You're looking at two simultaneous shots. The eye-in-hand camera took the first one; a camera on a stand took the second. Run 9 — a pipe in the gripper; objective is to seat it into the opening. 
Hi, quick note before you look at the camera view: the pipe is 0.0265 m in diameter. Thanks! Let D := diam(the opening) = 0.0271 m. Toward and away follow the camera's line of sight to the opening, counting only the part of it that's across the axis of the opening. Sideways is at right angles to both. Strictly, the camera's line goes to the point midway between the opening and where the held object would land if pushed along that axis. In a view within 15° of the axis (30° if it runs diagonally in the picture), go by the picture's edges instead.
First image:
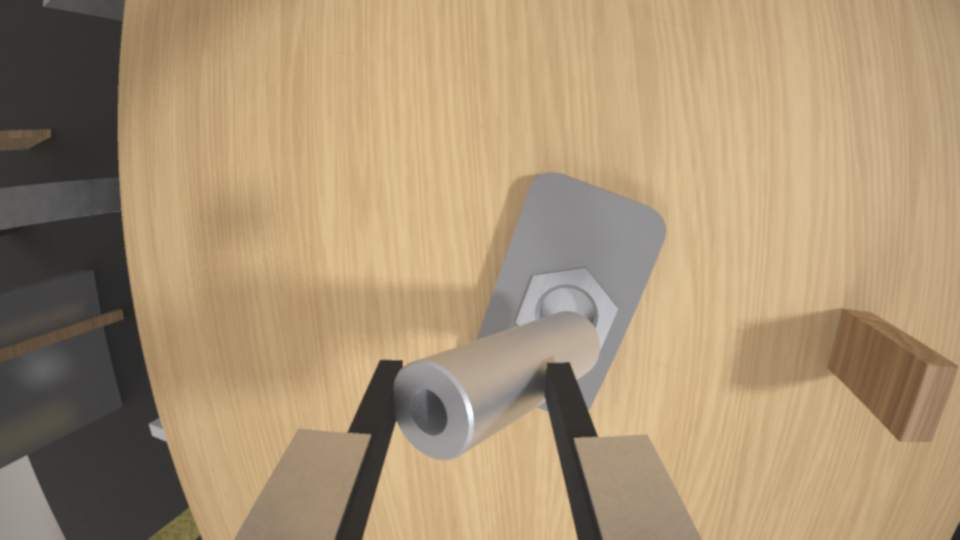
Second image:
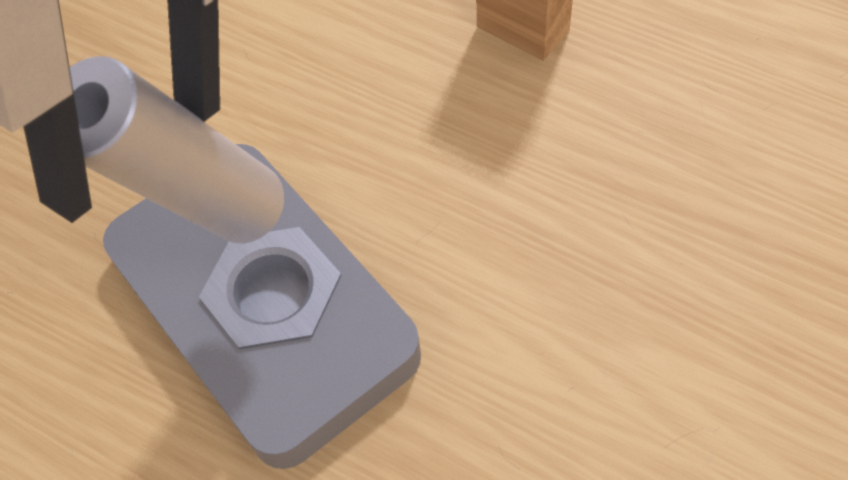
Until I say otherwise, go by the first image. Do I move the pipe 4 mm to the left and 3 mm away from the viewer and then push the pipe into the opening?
No. Swing the pipe's rear end 20 degrees to the right, pivoting on its leading end. Then make that move, and push it straight in.
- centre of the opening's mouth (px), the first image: [566, 315]
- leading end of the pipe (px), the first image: [568, 344]
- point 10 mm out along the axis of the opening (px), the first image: [564, 321]
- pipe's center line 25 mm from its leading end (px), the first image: [538, 359]
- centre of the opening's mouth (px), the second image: [269, 285]
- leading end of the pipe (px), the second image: [246, 203]
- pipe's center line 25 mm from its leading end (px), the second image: [206, 178]
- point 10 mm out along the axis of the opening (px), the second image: [264, 271]
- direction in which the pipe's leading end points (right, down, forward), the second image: [0.30, 0.26, 0.92]
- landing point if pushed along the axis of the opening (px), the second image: [273, 271]
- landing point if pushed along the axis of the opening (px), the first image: [576, 312]
